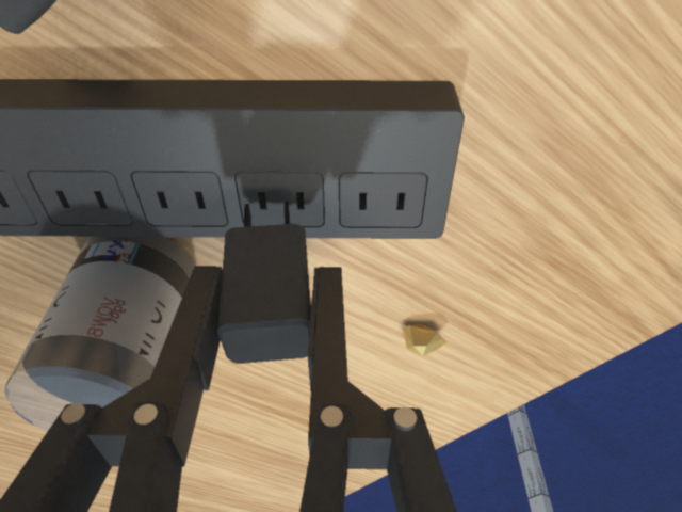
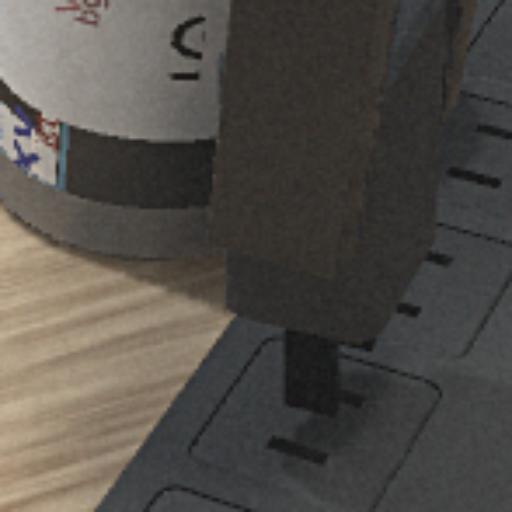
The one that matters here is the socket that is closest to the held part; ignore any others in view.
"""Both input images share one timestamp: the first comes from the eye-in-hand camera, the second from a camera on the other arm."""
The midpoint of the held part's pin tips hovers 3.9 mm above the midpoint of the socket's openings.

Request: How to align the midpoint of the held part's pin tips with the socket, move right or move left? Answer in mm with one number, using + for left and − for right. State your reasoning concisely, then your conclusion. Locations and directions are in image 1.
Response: Tip at x=267, y=208, socket at x=281, y=200
Gap along the axis ≈ 3.9 mm
Pushed straight in, it lands at x=268, y=201
Its miss has a component of 12.2 px left
Scale that way ≈ 3.02 px/mm
Offset = 12.2 / 3.02 = 4.0 mm
Answer: -4.0

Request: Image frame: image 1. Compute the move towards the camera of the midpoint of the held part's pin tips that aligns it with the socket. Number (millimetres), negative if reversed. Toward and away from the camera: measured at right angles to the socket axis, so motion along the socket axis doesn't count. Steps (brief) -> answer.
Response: Image 1: tip at x=267, y=208, socket at x=281, y=200
Image 2: tip at x=330, y=376, socket at x=316, y=421
Let g be the gap along the axis, d the offset away from image 1's camera, and s the offset to the right in image 1
s ≈ -4.0 mm
In image 1 it looks 3.4 mm out along the axis: 0.61 g + 0.79 d + 0.02 s = 3.4
In image 2 it looks 0.8 mm across the axis (right is positive): -0.88 d - 0.47 s = 0.8
Solving: g = 4.1 mm, d = 1.2 mm
Answer: 1.2

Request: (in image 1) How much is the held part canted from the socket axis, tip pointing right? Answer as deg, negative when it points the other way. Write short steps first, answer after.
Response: Tip at x=267, y=208
50 mm back along its center line: x=267, y=337
If it were straight, that would be at x=244, y=328
The difference has a component of 24.5 px right
At about 3.85 px/mm, that's 24.5 / 3.85 = 6.4 mm
Its tail end leans asin(6.4 / 50) = 7° that way, so its tip points left
Answer: -7

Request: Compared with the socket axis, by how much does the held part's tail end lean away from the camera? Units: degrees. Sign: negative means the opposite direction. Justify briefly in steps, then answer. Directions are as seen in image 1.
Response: If it were straight, the held part would be seen about 39° from end-on
It's seen about 43° from end-on
Its tail end leans 43 - 39 = 4° farther from the camera, so its tip points closer to the camera
Answer: 4
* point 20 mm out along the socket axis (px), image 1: x=274, y=240
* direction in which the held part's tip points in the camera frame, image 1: [-0.10, -0.76, 0.64]
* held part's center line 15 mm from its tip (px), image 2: x=330, y=283
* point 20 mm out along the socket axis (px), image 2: x=337, y=290
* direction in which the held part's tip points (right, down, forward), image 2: [0.18, 0.73, 0.65]
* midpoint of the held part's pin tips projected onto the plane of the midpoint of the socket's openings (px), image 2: x=326, y=401
